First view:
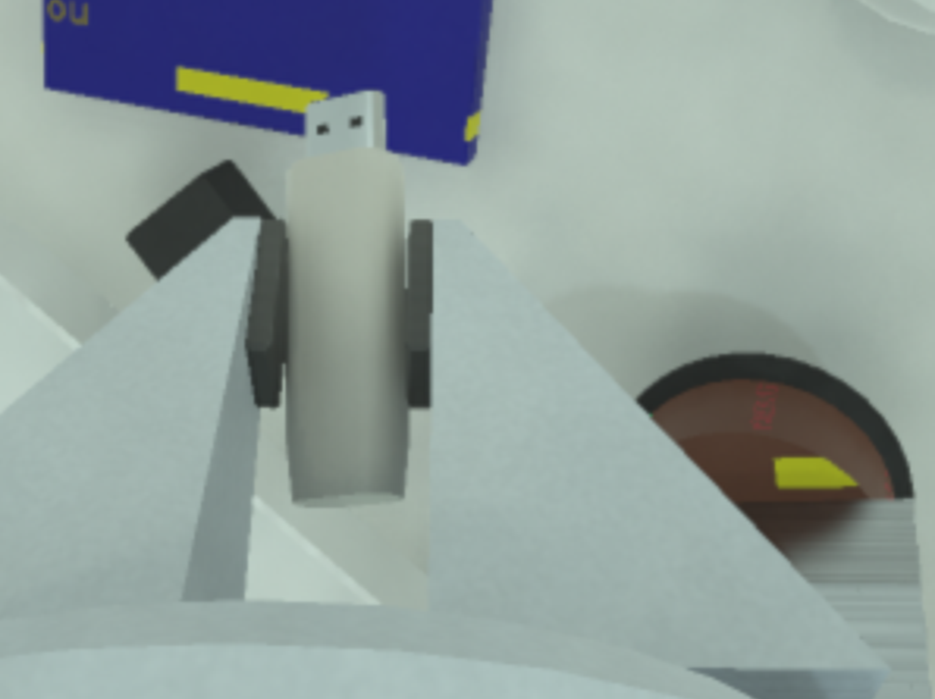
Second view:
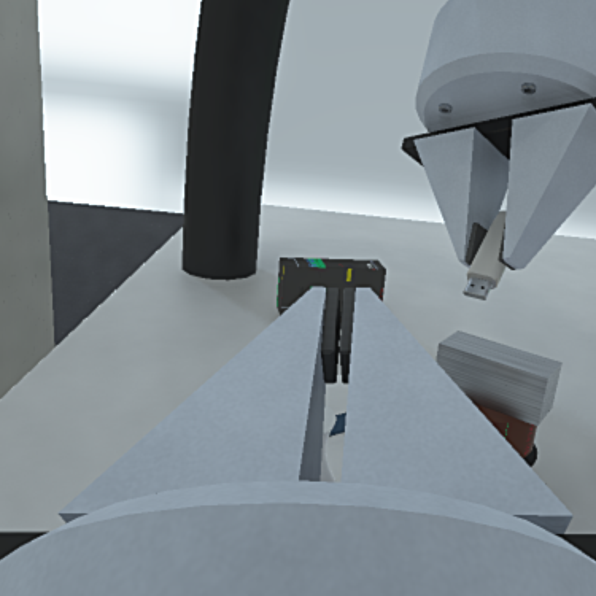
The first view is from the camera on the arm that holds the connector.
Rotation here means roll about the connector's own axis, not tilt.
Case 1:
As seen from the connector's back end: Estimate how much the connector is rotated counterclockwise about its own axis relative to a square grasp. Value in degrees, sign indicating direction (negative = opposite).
23
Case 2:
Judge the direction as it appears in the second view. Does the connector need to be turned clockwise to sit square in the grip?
No
